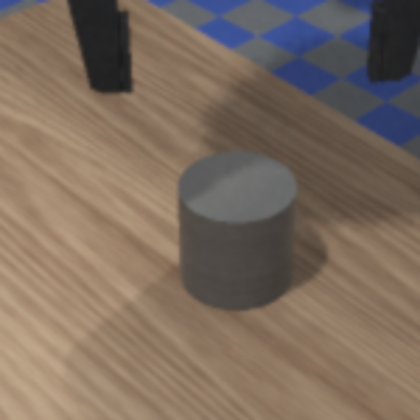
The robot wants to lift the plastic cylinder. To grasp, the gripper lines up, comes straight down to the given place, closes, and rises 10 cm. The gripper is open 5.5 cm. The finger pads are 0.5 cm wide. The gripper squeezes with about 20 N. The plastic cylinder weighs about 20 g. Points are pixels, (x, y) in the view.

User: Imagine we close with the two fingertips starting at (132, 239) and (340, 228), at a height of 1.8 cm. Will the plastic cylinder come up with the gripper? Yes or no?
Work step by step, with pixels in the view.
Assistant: Way in: clear.
The fingers overlap it by 1.2 cm from their tips.
Width at the pads: 2.9 cm
Once gripped, the pads press on it about 15° from head-on.
Weight: about 20 g
Center of mass: (236, 230), 0.6 cm horizontally from the middle of where it's gripped
The pads can hold that.
Answer: Yes
